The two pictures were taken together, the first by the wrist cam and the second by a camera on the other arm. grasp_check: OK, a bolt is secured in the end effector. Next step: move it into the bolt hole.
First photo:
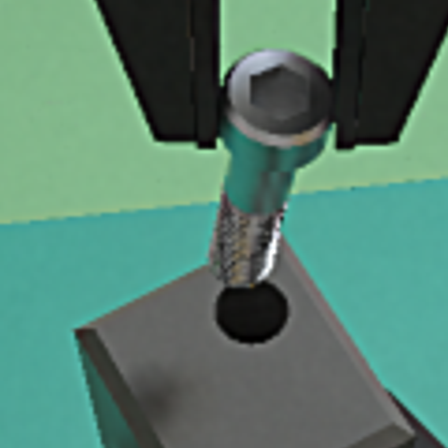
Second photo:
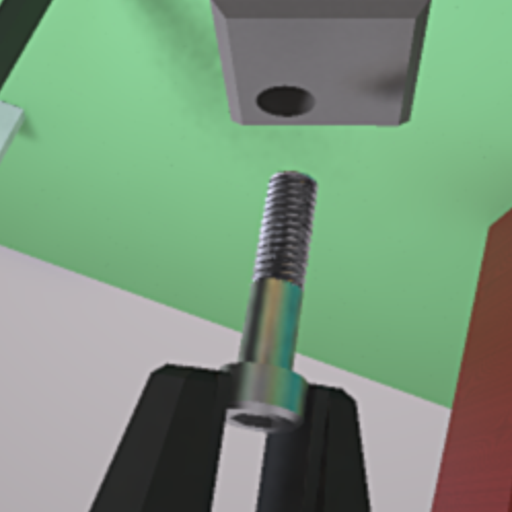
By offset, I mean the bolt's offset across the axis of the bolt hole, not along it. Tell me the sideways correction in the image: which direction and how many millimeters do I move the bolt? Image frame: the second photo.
Left, 1 mm
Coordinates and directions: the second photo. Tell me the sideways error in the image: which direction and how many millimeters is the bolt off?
Right, 1 mm
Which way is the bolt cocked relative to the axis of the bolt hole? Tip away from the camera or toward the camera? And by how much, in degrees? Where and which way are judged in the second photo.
away, 3°
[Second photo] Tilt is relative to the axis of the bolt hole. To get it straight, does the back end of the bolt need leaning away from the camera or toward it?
Away from the camera
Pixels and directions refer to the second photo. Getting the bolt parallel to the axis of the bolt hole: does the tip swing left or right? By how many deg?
left, 7°
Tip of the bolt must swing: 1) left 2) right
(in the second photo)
1
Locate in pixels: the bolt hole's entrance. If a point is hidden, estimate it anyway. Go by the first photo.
(251,310)
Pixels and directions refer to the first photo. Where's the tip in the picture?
(238,261)
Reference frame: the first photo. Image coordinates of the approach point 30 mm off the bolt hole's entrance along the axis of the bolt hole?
(248,144)
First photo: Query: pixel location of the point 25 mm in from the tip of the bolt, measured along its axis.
(276,108)
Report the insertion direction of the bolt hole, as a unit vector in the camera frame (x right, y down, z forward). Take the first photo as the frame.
[0.02, 0.44, 0.90]
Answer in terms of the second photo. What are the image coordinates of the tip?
(294,182)
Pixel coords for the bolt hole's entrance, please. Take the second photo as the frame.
(285,101)
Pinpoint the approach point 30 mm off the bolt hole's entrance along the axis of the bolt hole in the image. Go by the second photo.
(279,344)
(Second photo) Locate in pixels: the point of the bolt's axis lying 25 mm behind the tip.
(259,399)
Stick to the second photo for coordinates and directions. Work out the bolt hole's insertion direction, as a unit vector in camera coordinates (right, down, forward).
[0.01, -0.84, 0.55]
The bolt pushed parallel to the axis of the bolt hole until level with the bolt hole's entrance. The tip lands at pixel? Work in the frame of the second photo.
(295,102)
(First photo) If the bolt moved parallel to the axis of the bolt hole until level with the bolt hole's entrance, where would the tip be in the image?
(240,315)
